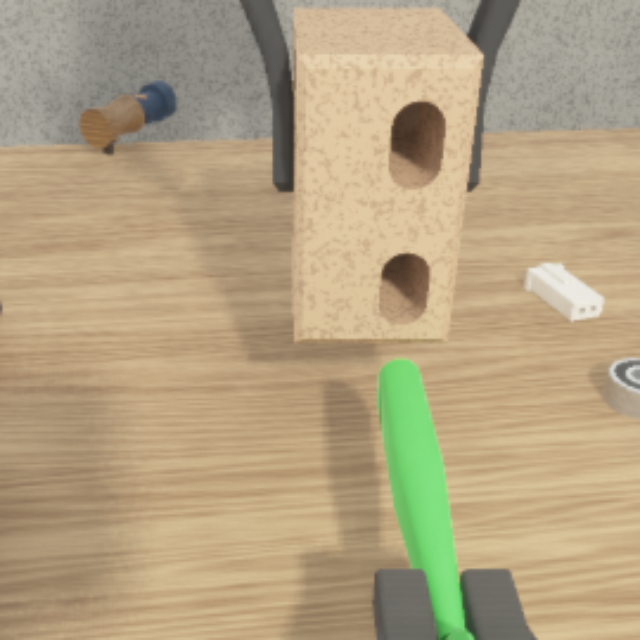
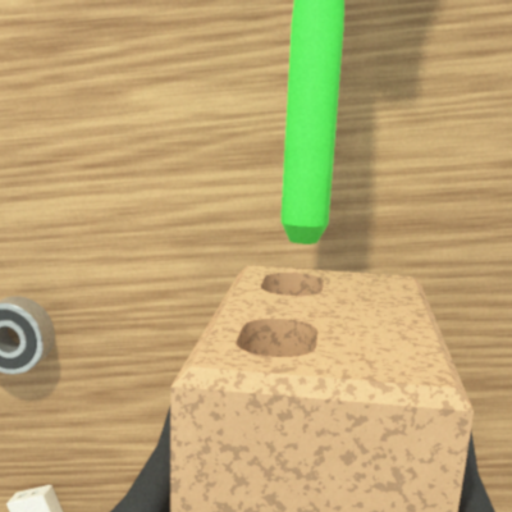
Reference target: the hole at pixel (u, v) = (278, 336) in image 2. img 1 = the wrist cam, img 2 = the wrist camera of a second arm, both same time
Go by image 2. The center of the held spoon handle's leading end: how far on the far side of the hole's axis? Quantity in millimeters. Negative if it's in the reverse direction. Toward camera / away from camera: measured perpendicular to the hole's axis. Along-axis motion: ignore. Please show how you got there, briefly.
Image 2: leading end at (303, 239), hole at (278, 336)
Image 1: leading end at (396, 380), hole at (416, 146)
Let g be the gap along the axis, d the offset away from image 2's camera, and s the offset to the right in image 2
s ≈ 3.1 mm
In image 2 it looks 19.6 mm out along the axis: 0.95 g + 0.31 d - 0.01 s = 19.6
In image 1 it looks 44.1 mm out along the axis: 0.32 g + 0.86 d - 0.4 s = 44.1
Solving: g = 3.9 mm, d = 51.3 mm
=> 51.3

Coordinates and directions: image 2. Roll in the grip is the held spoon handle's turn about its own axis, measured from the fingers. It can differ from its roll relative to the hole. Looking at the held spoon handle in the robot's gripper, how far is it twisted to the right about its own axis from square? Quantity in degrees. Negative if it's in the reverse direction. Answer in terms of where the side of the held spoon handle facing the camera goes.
1

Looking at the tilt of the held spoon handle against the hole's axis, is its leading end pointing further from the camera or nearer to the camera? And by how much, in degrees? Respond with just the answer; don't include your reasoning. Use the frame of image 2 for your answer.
0°
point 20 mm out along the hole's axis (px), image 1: (431, 180)
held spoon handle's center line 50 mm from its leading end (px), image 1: (426, 527)
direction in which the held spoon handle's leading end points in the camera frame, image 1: [0.00, -0.57, 0.82]
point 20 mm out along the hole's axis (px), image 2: (286, 186)
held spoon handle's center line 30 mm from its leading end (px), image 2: (314, 78)
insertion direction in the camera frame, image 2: [-0.04, 0.93, 0.35]
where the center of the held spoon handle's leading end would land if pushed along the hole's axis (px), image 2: (302, 259)
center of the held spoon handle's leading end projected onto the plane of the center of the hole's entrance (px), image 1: (394, 370)

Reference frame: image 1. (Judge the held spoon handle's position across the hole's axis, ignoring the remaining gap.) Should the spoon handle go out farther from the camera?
No

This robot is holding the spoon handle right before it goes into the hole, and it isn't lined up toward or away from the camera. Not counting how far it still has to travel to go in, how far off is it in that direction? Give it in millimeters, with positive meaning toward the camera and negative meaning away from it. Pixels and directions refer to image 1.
-48.4 mm
